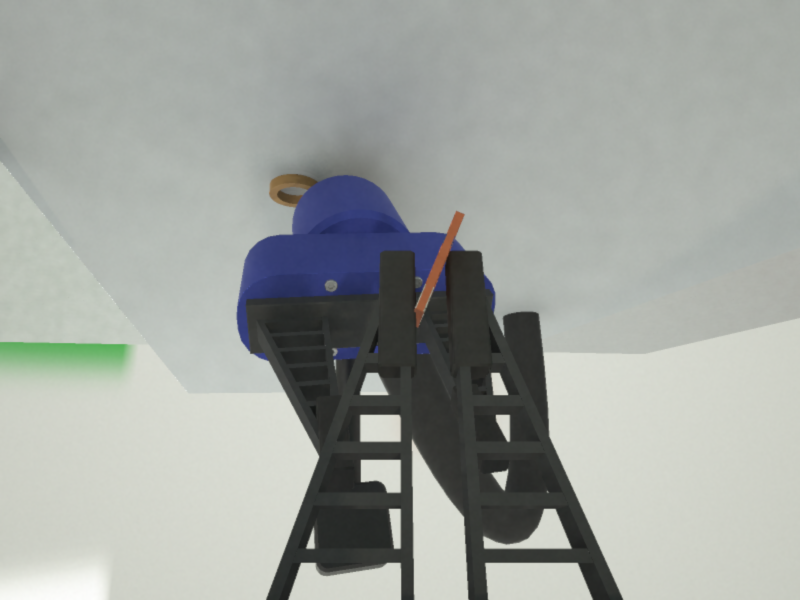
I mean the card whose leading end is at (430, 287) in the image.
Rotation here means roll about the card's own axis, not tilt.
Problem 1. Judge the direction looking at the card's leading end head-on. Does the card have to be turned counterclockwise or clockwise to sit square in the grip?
Clockwise

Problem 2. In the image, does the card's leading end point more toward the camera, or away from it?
Away

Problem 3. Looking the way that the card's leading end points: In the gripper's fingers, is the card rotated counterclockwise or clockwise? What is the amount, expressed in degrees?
Clockwise, 23 degrees
